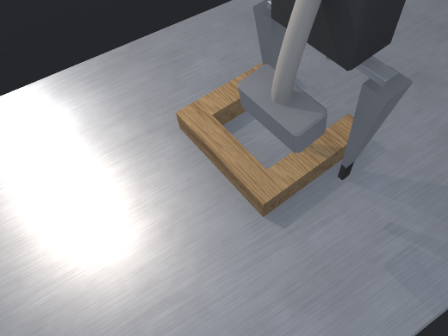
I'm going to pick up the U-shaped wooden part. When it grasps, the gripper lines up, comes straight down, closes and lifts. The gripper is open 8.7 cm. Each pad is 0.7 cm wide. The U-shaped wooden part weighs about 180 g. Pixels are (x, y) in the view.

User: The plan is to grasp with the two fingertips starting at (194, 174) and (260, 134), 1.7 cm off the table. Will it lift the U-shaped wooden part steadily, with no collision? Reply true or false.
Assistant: true
